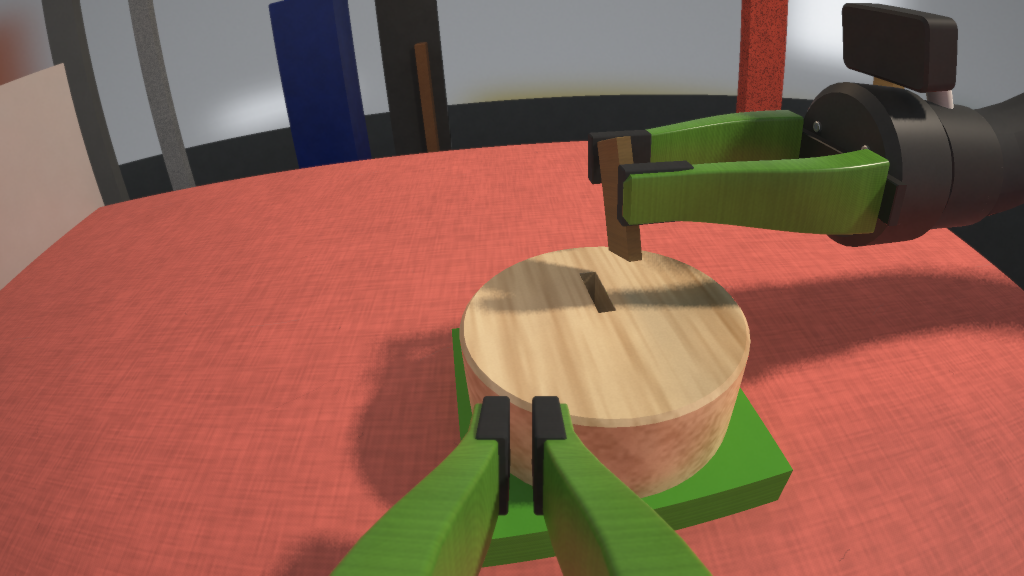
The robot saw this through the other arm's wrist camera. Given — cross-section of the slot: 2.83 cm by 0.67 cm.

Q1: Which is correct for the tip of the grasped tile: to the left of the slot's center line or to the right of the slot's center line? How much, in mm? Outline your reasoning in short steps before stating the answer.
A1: Leading end at (624, 255), slot at (596, 290)
Gap along the axis ≈ 15.1 mm
Pushed straight in, it lands at (622, 289)
Its miss has a component of 25.6 px to the right
Scale that way ≈ 2.58 px/mm
Offset = 25.6 / 2.58 = 9.9 mm
Final answer: Right, 9.9 mm
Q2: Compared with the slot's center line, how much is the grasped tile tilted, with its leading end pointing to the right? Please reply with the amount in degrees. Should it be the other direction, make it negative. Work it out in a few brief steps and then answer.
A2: Leading end at (624, 255)
30 mm back along its center line: (616, 174)
If it were straight, that would be at (627, 179)
The difference has a component of 10.4 px to the left
At about 2.81 px/mm, that's 10.4 / 2.81 = 3.7 mm
Its upper end leans asin(3.7 / 30) = 7° that way, so its leading end points to the right
Final answer: 7
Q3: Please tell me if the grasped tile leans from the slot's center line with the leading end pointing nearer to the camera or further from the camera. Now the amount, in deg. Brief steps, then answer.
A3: If it were straight, the grasped tile would be seen about 61° from end-on
It's seen about 79° from end-on
Its upper end leans 79 - 61 = 18° further from the camera, so its leading end points nearer to the camera
Final answer: Nearer, 18 degrees
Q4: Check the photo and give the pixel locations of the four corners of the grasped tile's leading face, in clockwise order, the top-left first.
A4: (608, 250), (620, 249), (642, 260), (628, 262)
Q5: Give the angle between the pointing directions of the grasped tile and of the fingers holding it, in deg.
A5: 92 degrees
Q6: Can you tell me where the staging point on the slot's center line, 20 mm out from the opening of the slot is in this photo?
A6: (597, 244)
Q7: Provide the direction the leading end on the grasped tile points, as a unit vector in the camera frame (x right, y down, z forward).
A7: [0.13, 0.97, 0.23]
